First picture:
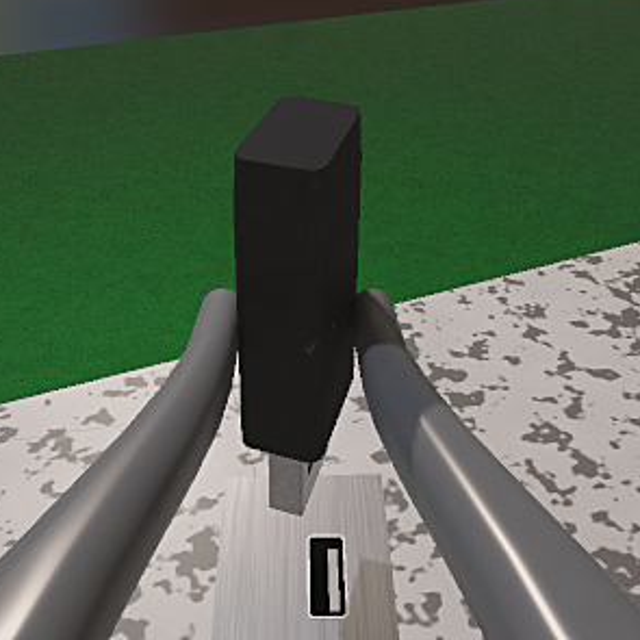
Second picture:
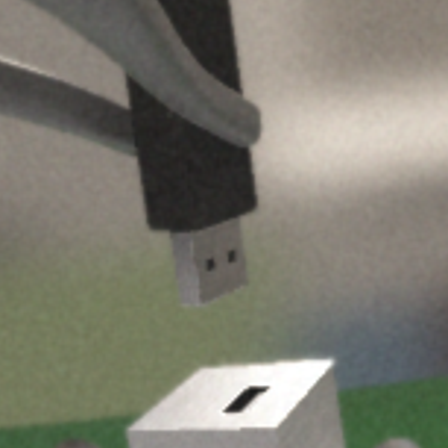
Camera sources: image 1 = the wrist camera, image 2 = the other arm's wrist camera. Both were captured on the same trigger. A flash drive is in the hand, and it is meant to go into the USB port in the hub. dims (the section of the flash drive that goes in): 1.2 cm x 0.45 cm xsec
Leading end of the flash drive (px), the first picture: (299, 477)
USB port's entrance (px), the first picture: (327, 574)
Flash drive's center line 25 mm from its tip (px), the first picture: (300, 327)
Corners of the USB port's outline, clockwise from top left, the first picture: (309, 537), (342, 536), (346, 615), (310, 616)
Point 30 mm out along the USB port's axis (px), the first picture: (322, 408)
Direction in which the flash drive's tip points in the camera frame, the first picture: [0.00, 0.90, 0.44]
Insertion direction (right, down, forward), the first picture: [0.03, 0.91, 0.42]
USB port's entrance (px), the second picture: (247, 399)
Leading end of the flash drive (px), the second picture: (215, 295)
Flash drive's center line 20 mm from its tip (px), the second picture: (197, 169)
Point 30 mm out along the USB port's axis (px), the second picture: (216, 212)
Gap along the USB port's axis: 16.8 mm
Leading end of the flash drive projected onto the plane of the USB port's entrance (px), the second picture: (232, 396)
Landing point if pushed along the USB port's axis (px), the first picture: (303, 565)
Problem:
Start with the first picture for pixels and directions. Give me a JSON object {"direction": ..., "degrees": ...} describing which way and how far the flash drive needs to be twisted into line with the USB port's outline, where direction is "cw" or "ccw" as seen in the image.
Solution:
{"direction": "ccw", "degrees": 18}
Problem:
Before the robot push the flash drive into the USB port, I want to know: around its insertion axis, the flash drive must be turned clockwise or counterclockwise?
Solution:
Counterclockwise
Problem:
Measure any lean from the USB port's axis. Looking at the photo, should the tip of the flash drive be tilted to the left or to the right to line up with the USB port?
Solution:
To the right.
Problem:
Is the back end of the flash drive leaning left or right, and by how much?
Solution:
Right, 2°
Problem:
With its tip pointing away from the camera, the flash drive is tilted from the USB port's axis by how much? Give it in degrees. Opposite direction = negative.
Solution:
1
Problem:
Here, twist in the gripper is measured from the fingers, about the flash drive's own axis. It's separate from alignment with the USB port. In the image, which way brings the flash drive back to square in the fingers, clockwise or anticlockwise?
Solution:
anticlockwise
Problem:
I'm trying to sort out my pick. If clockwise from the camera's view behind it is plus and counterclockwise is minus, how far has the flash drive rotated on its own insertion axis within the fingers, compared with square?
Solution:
18°
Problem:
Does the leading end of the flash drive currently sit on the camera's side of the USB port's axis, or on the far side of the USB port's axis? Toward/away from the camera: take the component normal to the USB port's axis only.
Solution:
Far side
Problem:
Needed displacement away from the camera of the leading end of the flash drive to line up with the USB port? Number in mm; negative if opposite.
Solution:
-1.7
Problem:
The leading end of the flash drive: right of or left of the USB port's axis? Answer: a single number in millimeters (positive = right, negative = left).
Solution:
-3.2
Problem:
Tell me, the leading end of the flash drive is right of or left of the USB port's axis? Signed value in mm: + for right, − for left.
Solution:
-3.2
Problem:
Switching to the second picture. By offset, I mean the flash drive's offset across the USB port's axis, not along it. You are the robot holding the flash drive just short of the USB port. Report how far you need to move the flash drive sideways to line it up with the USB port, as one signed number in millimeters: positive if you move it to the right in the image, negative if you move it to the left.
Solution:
+2.3 mm
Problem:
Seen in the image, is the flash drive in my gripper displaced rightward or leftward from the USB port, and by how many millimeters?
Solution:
Leftward, 2.3 mm
